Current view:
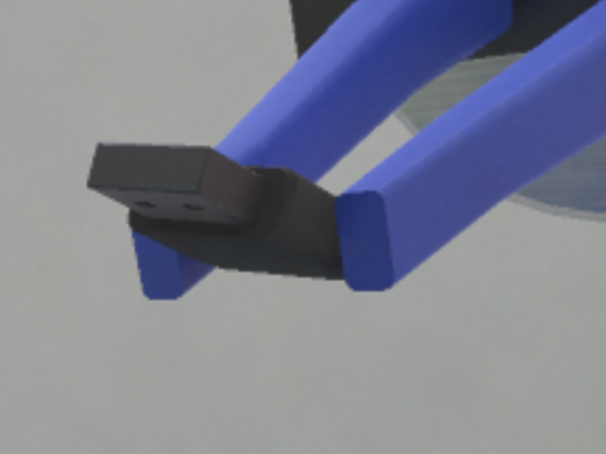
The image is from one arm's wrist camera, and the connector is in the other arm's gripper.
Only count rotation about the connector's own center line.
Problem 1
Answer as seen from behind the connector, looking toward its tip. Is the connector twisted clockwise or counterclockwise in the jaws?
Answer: Counterclockwise
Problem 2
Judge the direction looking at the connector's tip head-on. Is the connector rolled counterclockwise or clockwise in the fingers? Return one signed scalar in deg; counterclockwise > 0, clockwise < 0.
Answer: -8.1
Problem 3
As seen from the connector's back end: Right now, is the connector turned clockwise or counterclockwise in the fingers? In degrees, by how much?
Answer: Counterclockwise, 8.1°
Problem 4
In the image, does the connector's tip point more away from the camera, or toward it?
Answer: Toward
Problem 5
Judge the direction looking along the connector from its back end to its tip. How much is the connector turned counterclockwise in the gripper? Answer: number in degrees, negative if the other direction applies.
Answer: 8.1
